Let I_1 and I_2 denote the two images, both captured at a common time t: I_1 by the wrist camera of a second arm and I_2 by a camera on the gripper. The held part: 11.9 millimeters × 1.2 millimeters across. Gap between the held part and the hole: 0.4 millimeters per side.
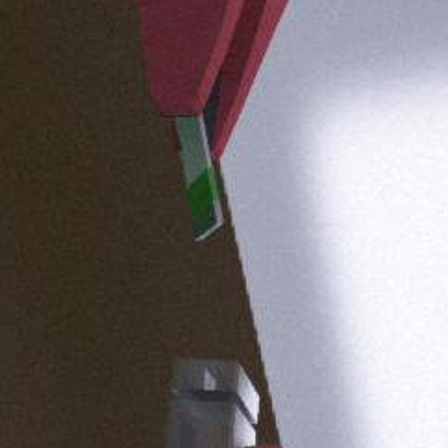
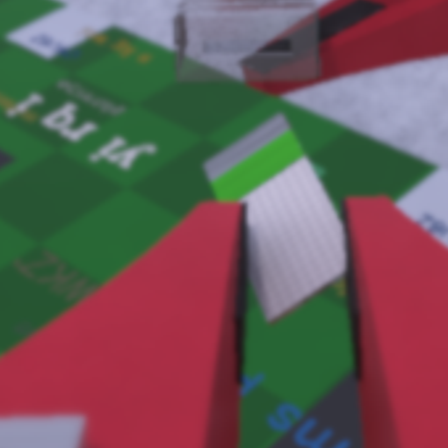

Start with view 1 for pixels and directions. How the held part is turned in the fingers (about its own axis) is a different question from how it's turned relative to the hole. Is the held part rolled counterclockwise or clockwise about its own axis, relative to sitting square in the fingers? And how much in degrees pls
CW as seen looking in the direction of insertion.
counterclockwise, 29°

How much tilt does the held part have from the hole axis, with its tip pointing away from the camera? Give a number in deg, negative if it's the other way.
13

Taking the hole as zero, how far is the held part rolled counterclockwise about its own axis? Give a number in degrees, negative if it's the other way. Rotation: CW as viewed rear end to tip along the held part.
31

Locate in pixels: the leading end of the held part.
[209, 231]

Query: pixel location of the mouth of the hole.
[219, 378]

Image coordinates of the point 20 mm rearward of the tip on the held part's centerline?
[189, 126]

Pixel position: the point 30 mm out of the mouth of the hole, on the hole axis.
[235, 217]

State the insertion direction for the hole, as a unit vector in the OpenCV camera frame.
[-0.11, 0.93, -0.34]

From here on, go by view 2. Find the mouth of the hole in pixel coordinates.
[246, 47]

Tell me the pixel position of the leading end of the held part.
[244, 141]

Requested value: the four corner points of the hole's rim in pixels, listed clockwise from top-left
[203, 42], [289, 40], [289, 52], [204, 55]

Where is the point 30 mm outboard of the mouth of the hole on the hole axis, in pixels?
[240, 115]

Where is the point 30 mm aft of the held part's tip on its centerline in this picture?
[315, 292]

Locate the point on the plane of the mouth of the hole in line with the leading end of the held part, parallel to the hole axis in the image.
[249, 77]

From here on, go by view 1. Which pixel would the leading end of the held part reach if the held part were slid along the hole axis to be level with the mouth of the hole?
[192, 376]
